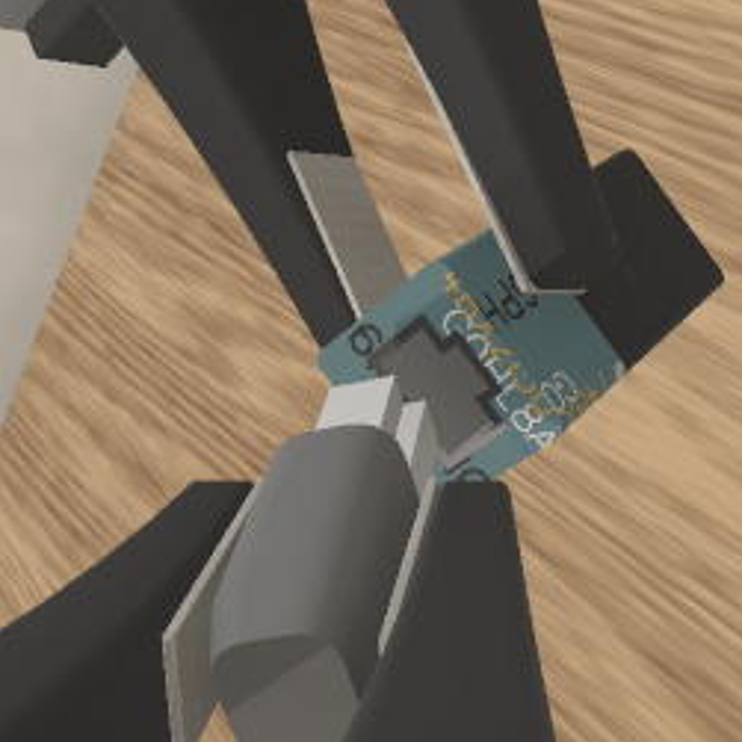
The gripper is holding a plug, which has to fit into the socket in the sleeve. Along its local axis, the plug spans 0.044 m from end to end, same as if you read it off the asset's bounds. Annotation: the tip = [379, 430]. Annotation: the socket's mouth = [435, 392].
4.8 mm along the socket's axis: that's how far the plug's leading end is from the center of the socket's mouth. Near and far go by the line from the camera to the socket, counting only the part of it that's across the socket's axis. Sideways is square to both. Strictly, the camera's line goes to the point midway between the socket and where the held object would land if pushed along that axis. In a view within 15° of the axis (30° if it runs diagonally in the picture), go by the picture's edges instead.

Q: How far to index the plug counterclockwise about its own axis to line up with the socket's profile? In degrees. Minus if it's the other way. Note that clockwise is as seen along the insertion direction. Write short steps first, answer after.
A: Across its tip, its midline runs from [337, 439] to [421, 422]
Matched to the socket, that would run from [348, 455] to [411, 405]
So it's rolled about 29° clockwise
Answer: 29
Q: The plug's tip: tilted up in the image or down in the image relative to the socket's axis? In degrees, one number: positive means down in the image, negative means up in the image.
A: -18
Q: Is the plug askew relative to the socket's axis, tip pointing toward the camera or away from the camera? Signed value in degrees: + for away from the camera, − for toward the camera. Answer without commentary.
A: 15
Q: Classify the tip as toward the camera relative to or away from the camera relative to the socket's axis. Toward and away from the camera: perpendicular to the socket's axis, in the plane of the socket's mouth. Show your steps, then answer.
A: Tip at [379, 430], socket at [435, 392]
Gap along the axis ≈ 4.8 mm
Pushed straight in, it lands at [403, 413]
Its miss has a component of 38.1 px away from the camera
Scale that way ≈ 7.77 px/mm
Offset = 38.1 / 7.77 = 4.9 mm
Answer: away
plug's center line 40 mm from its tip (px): [305, 686]
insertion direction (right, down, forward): [0.40, -0.36, 0.84]
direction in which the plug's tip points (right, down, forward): [0.02, -0.46, 0.89]
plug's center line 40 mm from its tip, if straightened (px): [109, 630]
